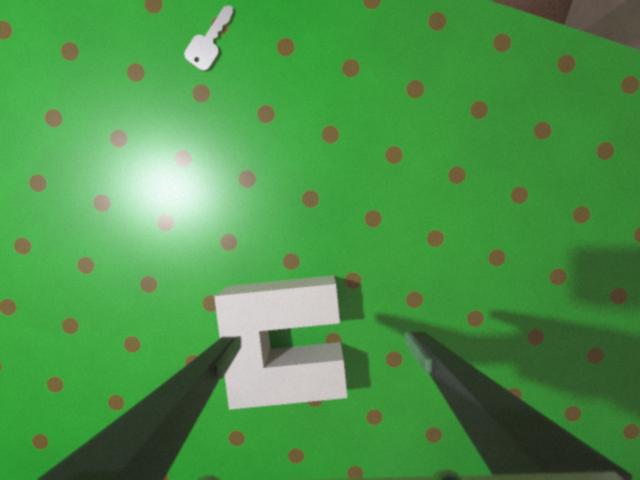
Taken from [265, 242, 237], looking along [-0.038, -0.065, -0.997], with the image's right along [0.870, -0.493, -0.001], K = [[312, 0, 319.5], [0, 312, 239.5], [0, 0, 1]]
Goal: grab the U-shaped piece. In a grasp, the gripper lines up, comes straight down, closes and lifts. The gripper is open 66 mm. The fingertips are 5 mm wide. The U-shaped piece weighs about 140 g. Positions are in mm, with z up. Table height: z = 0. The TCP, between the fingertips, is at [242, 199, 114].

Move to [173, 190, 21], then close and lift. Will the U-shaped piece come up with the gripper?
Yes

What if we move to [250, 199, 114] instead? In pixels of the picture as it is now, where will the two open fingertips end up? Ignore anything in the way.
[258, 331] and [422, 327]

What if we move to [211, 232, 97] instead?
[155, 295] and [299, 292]

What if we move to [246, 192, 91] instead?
[269, 329] and [407, 326]

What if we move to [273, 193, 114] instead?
[315, 314] and [480, 310]

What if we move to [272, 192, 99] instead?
[315, 306] and [462, 303]

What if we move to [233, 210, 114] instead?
[208, 326] and [373, 321]

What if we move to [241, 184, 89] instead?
[269, 346] and [404, 342]
